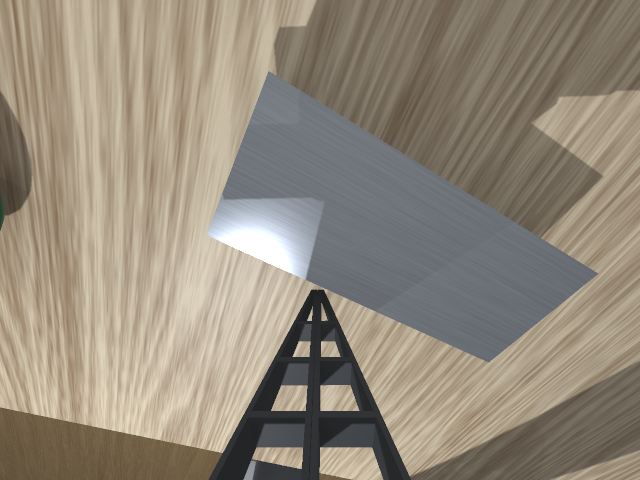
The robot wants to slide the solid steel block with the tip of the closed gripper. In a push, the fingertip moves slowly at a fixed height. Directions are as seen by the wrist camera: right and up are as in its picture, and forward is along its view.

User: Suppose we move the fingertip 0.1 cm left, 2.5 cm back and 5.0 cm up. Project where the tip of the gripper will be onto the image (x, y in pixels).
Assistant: (315, 190)

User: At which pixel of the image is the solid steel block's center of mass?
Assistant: (395, 234)

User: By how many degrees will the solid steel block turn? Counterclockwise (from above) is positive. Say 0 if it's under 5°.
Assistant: -26

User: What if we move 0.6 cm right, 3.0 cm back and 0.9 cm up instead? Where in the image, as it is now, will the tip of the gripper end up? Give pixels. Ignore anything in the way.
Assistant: (333, 288)

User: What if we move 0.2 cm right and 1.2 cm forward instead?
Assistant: (321, 290)

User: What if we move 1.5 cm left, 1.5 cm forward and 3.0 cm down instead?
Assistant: (292, 340)

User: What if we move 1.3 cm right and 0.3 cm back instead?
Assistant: (343, 296)

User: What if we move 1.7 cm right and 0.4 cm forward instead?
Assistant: (349, 293)
